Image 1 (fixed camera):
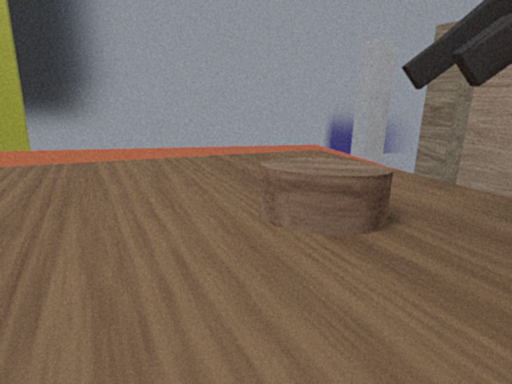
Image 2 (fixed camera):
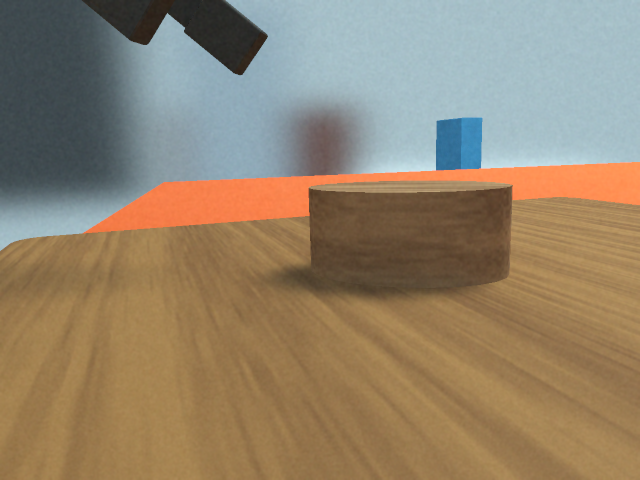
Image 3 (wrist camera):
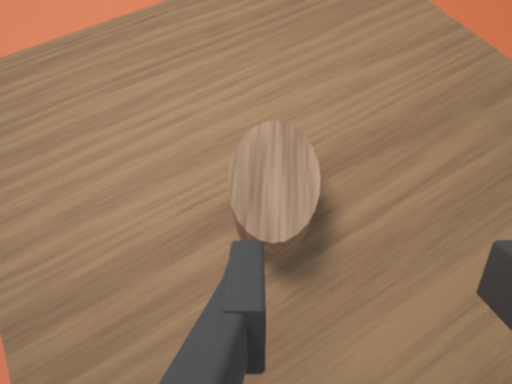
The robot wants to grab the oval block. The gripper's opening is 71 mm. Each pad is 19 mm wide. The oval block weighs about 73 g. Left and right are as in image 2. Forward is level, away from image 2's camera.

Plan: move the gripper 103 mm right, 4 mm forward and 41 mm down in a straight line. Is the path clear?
Yes.
